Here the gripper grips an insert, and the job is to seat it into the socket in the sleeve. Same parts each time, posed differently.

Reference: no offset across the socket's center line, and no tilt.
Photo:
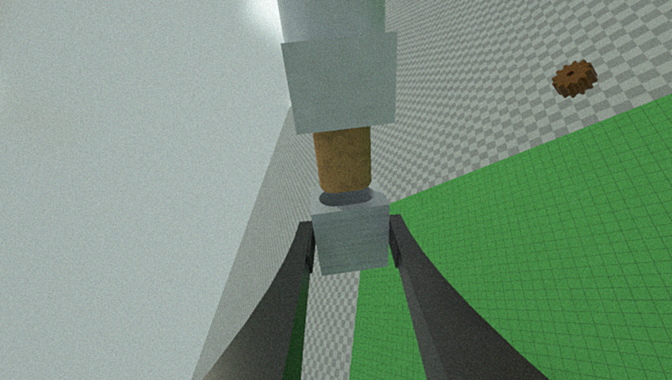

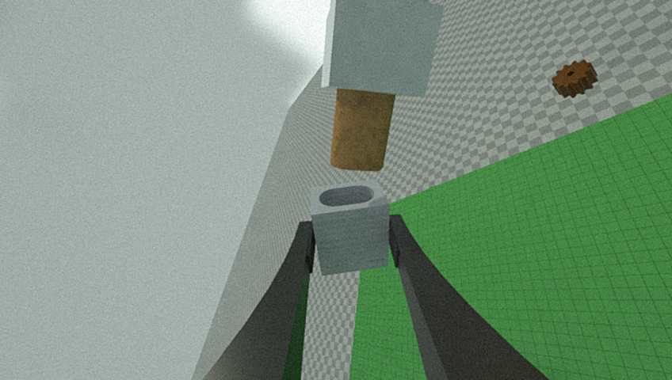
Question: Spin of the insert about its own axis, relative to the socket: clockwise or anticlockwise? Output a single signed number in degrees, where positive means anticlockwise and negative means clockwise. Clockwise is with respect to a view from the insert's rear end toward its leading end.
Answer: 2
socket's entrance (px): [346, 195]

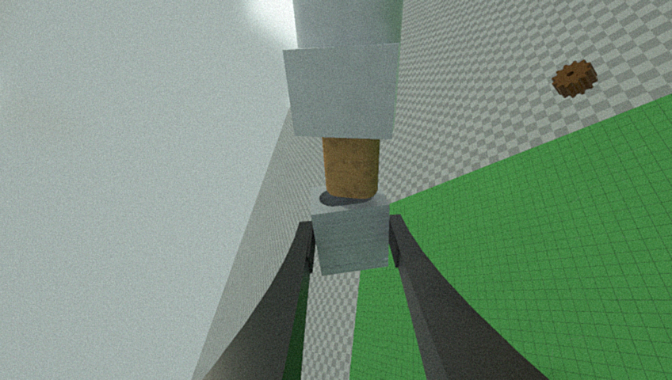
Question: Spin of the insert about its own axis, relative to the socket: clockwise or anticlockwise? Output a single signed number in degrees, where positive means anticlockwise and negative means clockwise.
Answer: -20
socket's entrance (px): [346, 195]

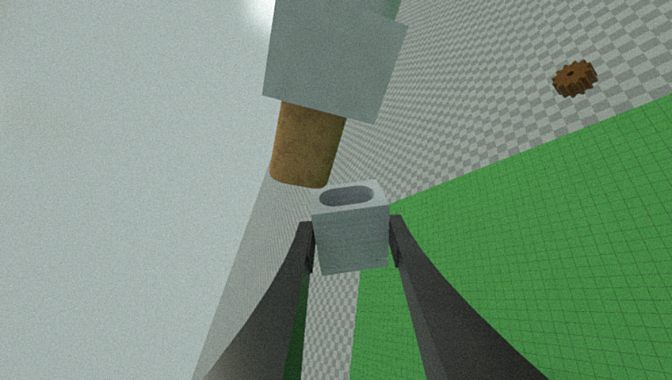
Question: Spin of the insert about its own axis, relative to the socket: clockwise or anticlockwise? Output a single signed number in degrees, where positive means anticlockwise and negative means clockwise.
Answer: 2
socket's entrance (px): [346, 195]

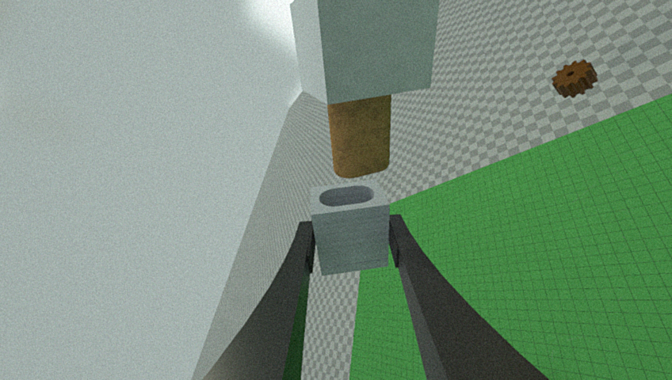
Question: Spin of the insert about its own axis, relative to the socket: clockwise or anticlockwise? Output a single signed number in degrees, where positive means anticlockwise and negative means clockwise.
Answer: 13
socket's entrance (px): [346, 195]

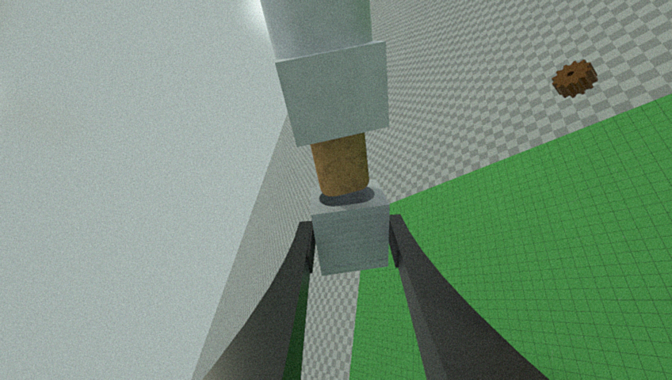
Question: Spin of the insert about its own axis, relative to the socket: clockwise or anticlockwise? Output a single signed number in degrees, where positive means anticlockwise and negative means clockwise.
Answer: 5
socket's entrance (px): [346, 195]
